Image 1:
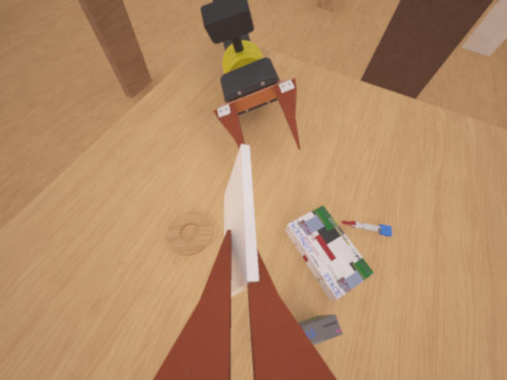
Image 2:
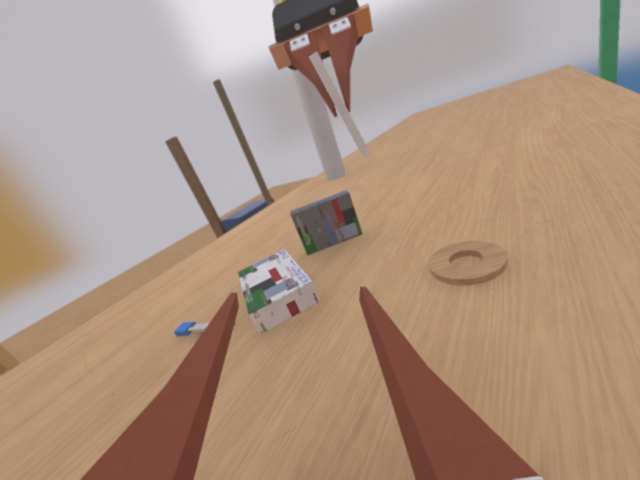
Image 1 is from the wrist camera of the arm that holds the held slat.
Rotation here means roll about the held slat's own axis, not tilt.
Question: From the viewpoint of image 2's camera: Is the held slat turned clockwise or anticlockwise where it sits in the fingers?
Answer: anticlockwise
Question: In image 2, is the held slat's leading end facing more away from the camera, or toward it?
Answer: toward
